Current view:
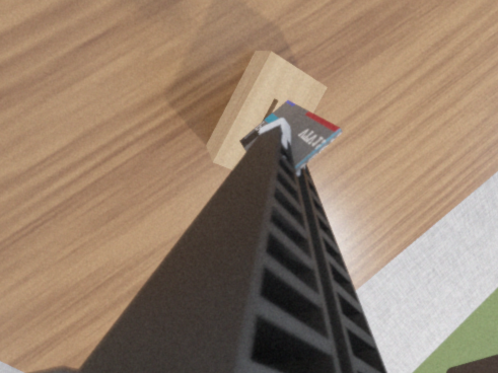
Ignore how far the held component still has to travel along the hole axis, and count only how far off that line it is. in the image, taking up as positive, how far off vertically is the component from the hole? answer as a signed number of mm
+8.0 mm
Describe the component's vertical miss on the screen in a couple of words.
Too far up
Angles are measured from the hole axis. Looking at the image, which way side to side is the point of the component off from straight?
Right
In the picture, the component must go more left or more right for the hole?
More right
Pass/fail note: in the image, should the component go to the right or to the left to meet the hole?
To the right
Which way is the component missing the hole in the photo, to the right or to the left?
It's missing it to the left.
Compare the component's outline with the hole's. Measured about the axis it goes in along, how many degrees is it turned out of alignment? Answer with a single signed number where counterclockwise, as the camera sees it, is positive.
-22 degrees
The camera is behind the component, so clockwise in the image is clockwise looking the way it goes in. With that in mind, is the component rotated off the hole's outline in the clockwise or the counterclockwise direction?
It's rotated off in the clockwise direction.
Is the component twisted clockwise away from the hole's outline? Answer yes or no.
Yes
